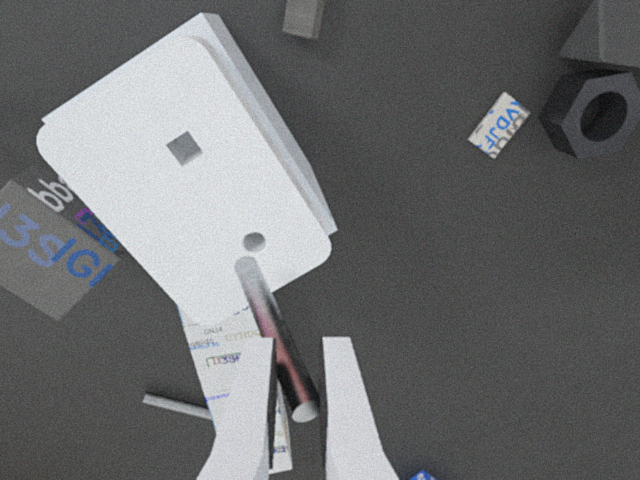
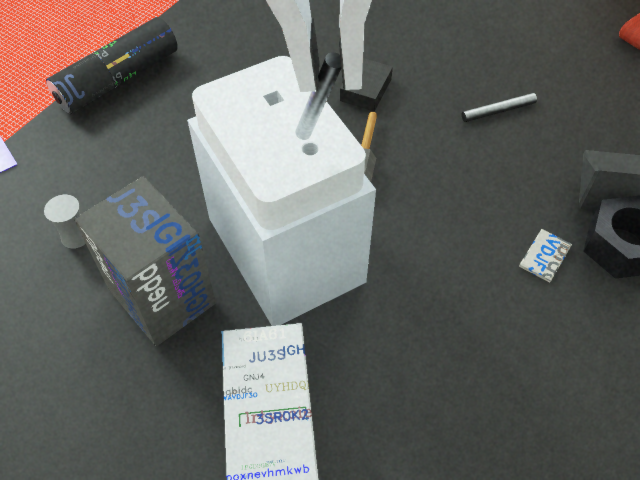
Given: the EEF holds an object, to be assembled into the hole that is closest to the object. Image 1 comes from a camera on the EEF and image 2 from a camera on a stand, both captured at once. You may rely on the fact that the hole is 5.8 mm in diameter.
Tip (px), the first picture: (245, 265)
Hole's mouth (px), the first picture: (254, 243)
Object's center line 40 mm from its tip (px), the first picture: (305, 405)
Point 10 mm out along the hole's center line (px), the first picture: (255, 261)
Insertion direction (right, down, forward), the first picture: [-0.14, -0.43, 0.89]
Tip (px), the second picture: (303, 132)
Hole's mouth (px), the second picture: (310, 148)
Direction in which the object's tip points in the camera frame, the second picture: [-0.24, 0.38, 0.89]
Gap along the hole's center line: 9 mm
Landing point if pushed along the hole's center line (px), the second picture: (303, 150)
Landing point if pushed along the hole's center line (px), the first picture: (245, 247)
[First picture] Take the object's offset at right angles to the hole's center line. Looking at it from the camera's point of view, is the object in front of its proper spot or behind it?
behind
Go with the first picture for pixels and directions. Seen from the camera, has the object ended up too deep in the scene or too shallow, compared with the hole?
Too deep
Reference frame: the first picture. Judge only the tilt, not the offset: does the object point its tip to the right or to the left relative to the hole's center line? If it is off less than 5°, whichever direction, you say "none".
Left
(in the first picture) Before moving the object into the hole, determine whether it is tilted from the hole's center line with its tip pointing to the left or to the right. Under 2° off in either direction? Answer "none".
Left
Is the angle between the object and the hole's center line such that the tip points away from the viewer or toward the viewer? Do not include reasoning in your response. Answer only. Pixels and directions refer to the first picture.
Toward
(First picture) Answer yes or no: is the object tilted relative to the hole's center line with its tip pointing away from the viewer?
No
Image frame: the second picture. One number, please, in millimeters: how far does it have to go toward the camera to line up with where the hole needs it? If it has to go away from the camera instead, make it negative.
-1 mm
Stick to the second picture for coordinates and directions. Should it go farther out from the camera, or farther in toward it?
Farther out from the camera, 1 mm.
